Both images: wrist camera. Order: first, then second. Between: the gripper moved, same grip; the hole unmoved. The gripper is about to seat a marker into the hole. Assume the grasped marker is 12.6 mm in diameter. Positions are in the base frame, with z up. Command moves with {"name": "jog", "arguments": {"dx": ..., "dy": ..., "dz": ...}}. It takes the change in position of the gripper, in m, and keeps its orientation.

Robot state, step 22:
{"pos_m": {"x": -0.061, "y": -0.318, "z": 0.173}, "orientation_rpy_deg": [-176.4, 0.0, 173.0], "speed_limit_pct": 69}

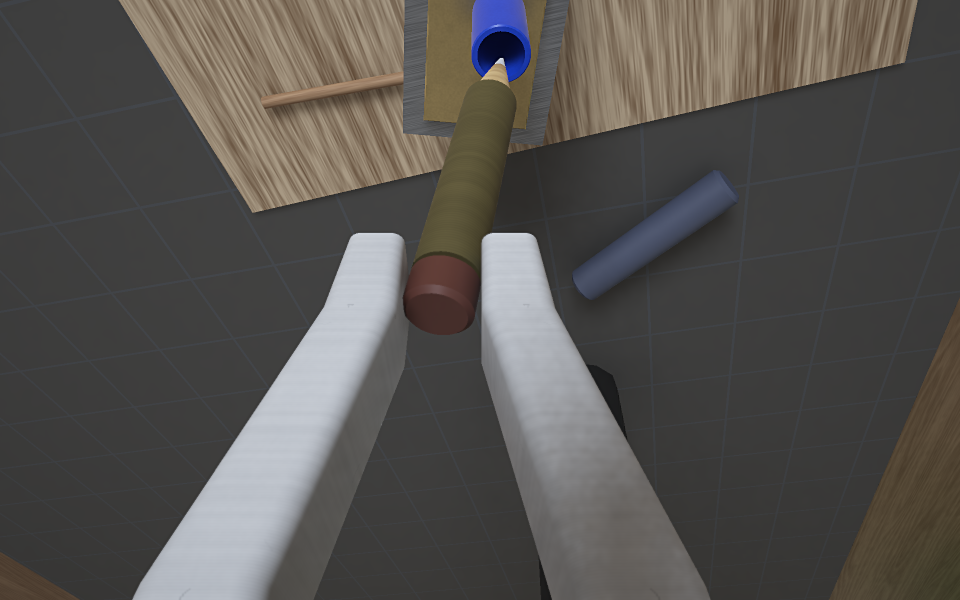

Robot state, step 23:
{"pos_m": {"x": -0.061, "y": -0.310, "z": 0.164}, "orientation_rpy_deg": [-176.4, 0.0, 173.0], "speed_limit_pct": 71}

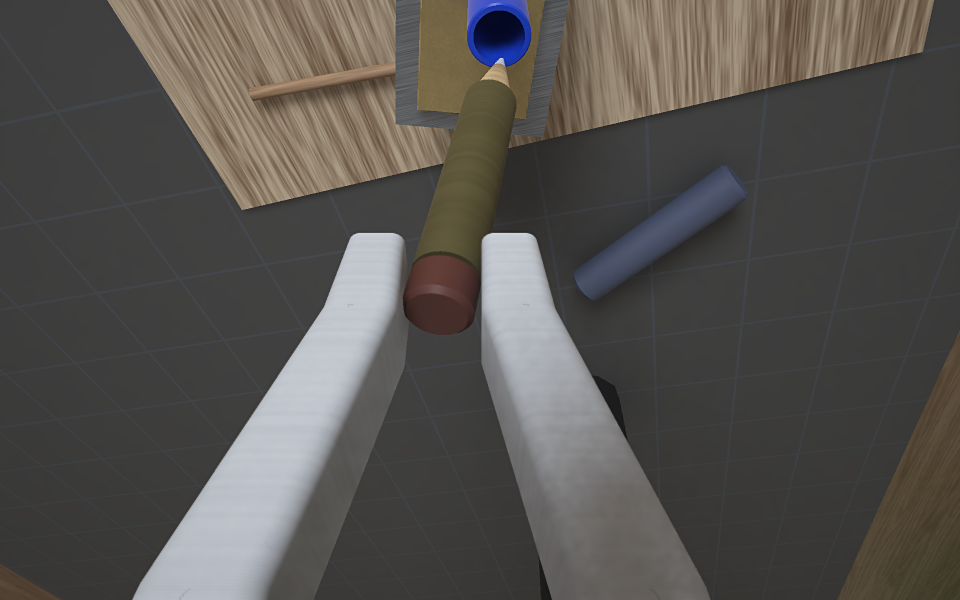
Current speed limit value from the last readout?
71%
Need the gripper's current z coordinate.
0.164
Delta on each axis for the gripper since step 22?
{"x": 0.000, "y": 0.008, "z": -0.009}
